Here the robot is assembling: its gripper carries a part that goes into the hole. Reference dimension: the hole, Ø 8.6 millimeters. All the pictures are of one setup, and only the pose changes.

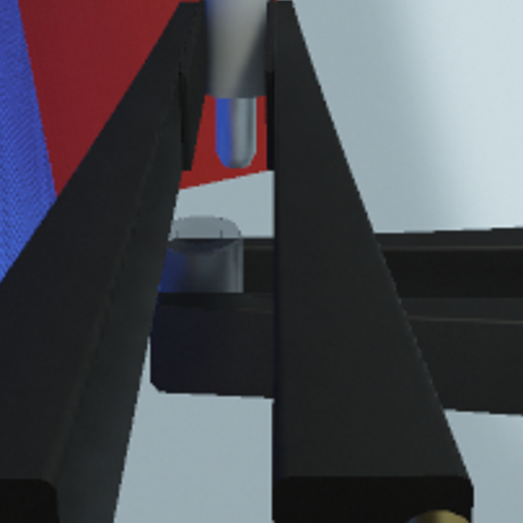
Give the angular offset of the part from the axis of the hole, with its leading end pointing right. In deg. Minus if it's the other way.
-1

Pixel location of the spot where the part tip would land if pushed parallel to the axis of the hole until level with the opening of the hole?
(237, 226)

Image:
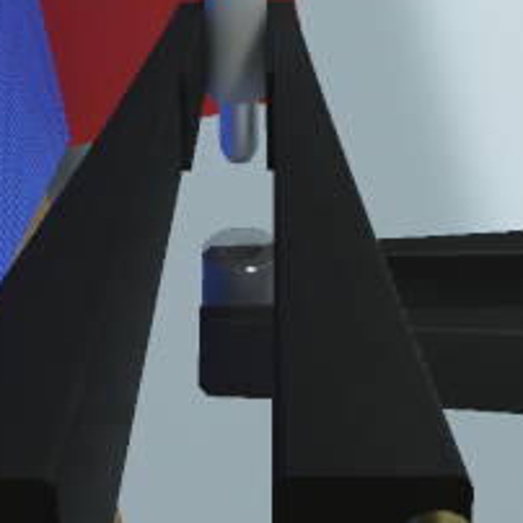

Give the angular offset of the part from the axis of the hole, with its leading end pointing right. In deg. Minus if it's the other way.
0

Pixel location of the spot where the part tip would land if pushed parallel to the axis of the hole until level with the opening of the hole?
(241, 247)

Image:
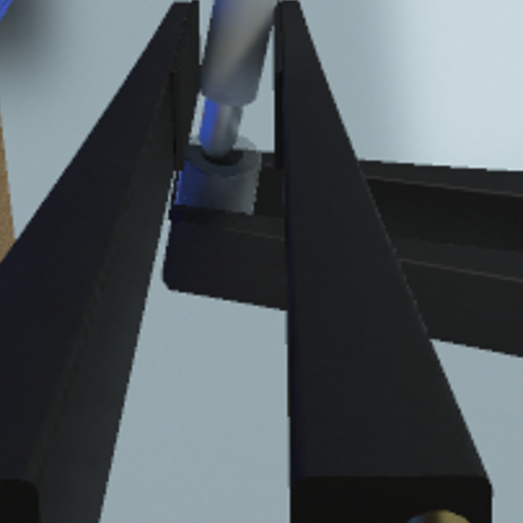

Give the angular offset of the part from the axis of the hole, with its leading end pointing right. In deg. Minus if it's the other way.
-3

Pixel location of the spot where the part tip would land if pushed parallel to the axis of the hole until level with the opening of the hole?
(215, 150)

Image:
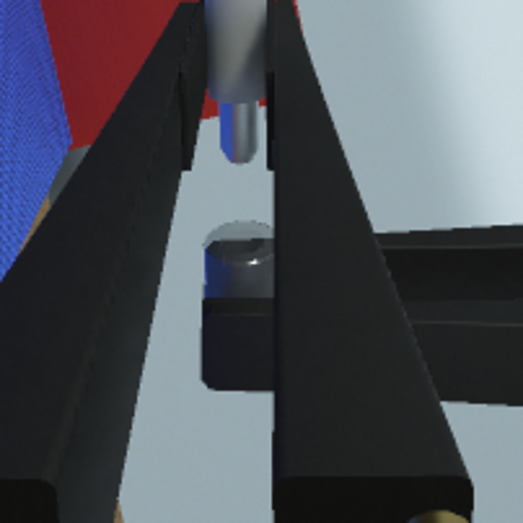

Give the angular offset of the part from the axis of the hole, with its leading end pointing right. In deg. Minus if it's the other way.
0

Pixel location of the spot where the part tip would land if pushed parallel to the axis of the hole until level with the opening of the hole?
(242, 241)

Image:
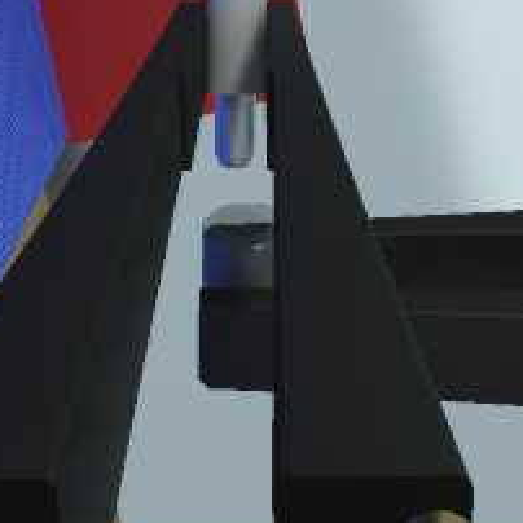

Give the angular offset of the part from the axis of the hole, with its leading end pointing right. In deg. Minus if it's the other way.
-2

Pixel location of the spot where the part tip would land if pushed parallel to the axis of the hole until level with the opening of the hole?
(235, 200)

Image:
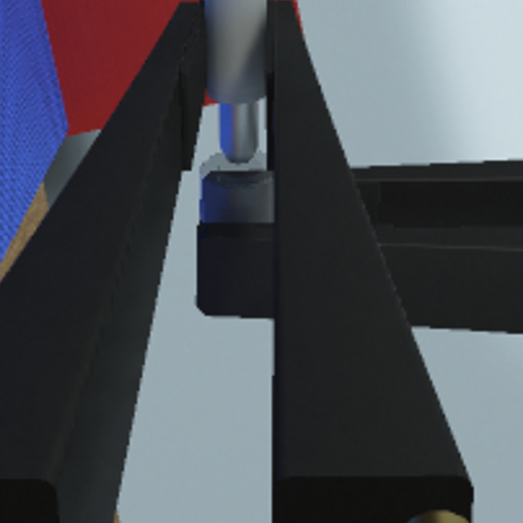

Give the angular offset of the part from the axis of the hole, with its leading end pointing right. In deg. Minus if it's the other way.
0

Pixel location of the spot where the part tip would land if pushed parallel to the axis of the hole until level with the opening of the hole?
(239, 166)

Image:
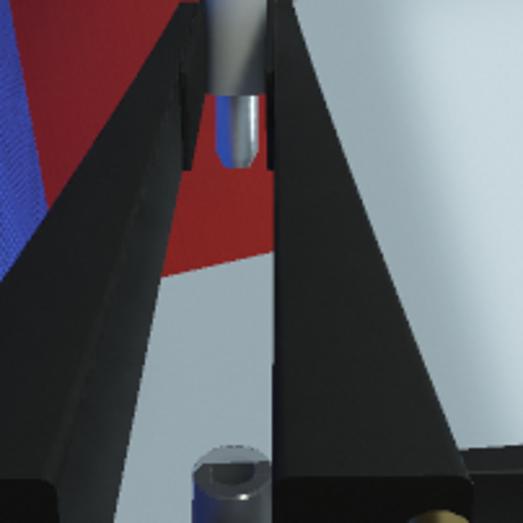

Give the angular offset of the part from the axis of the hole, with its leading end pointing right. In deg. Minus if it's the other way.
-1

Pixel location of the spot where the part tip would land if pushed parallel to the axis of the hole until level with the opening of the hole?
(242, 469)

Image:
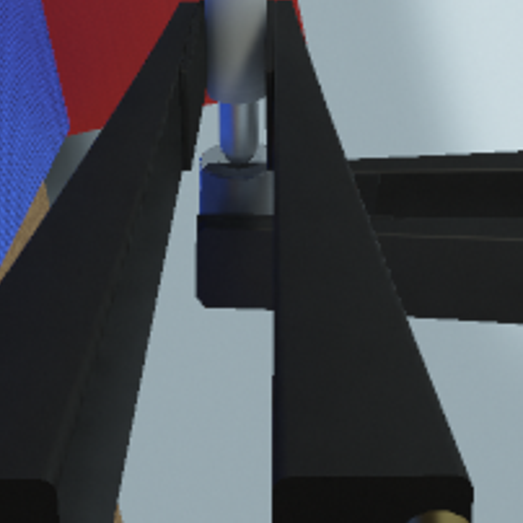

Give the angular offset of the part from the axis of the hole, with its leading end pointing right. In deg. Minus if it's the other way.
0

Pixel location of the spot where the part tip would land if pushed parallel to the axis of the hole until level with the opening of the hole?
(239, 158)
